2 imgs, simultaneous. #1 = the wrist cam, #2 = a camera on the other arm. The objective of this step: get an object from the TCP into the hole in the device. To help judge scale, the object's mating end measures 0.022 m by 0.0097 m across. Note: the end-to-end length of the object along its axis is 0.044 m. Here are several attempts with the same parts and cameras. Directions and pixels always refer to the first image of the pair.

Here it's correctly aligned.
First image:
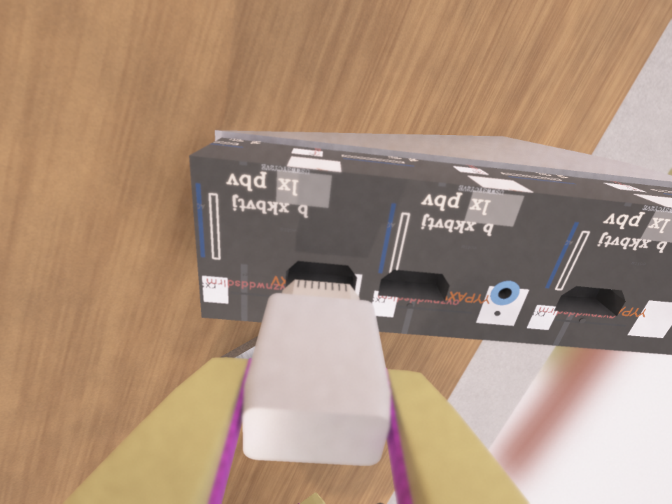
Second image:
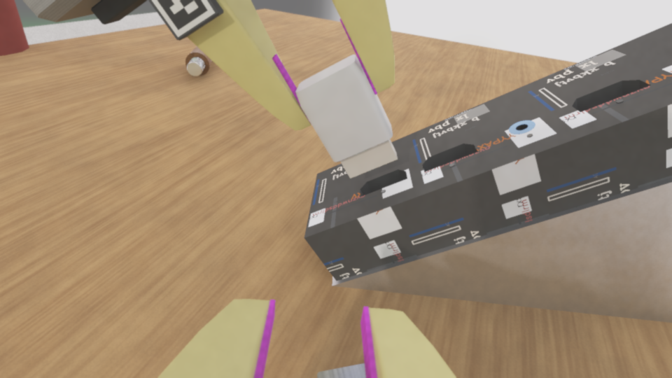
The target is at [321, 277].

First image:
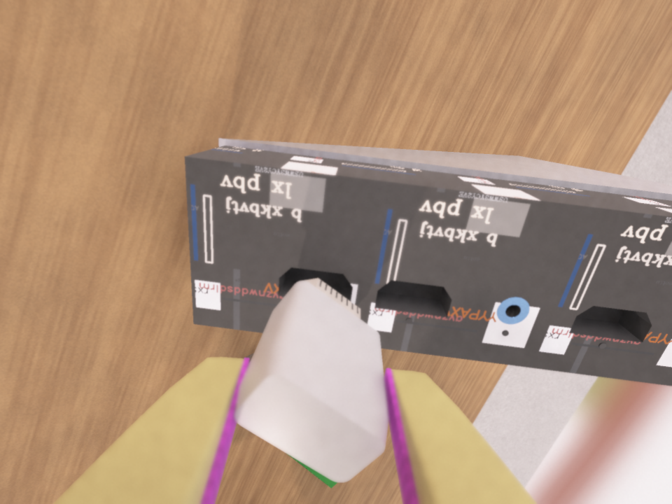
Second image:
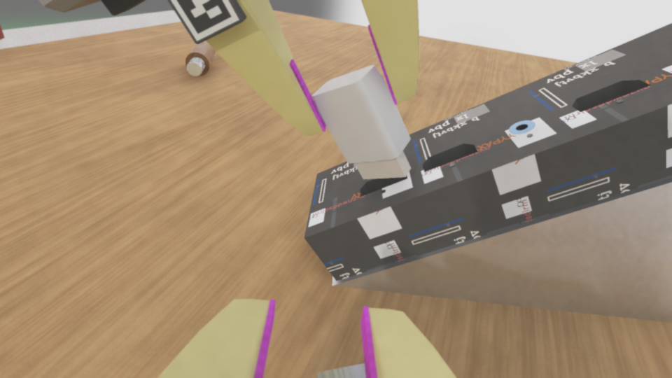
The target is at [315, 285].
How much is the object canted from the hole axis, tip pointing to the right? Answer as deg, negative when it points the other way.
0
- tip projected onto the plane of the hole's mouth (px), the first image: [330, 295]

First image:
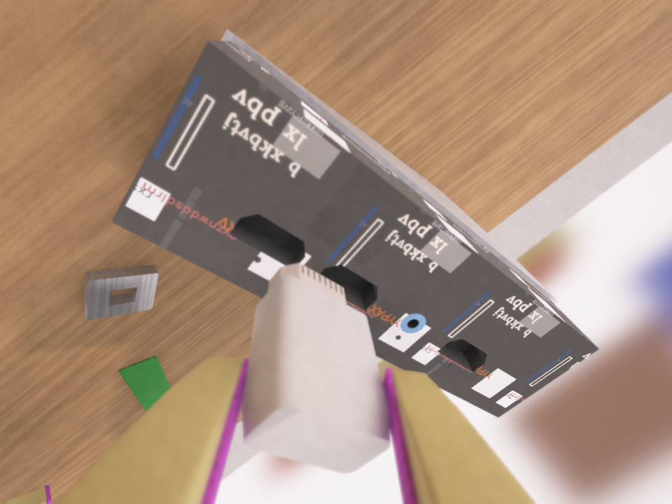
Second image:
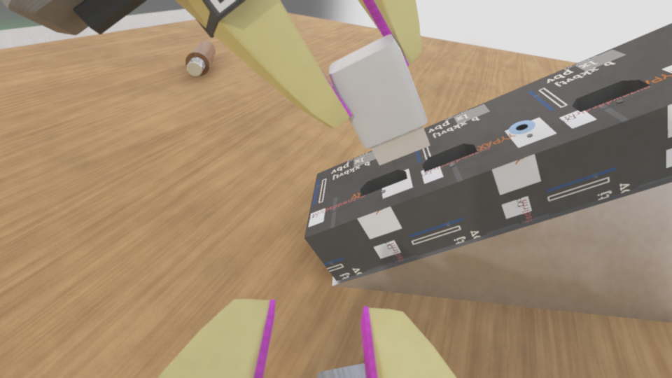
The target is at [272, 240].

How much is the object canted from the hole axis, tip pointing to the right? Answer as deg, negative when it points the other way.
+1
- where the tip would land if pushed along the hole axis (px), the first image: [310, 264]
